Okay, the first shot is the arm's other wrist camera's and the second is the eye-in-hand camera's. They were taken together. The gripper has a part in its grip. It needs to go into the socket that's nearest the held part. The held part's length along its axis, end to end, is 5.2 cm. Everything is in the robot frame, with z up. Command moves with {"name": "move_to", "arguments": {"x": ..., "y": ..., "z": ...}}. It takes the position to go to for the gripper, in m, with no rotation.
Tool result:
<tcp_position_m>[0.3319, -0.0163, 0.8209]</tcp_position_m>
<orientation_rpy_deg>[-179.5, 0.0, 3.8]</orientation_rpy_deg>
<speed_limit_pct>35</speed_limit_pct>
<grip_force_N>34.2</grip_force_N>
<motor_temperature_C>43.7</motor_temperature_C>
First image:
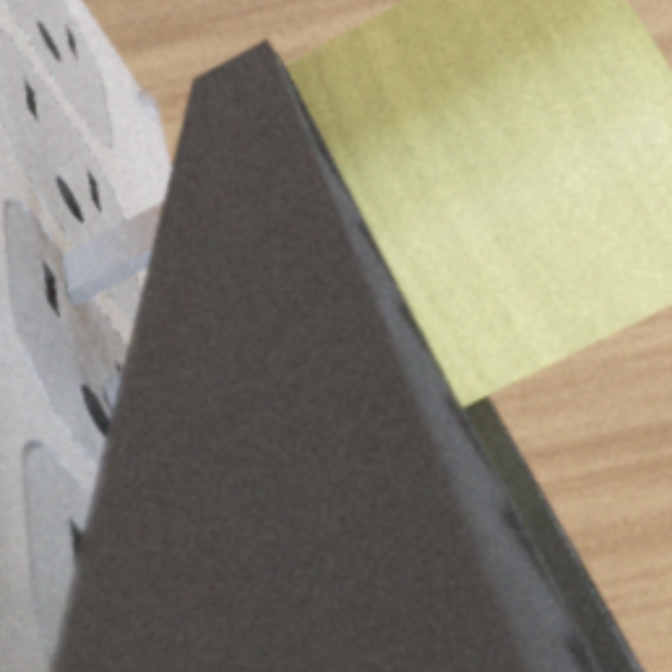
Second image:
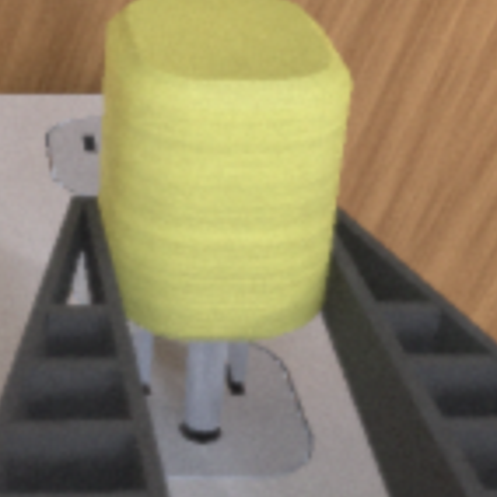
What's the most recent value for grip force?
34.2 N

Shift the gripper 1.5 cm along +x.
{"name": "move_to", "arguments": {"x": 0.3469, "y": -0.0163, "z": 0.8209}}
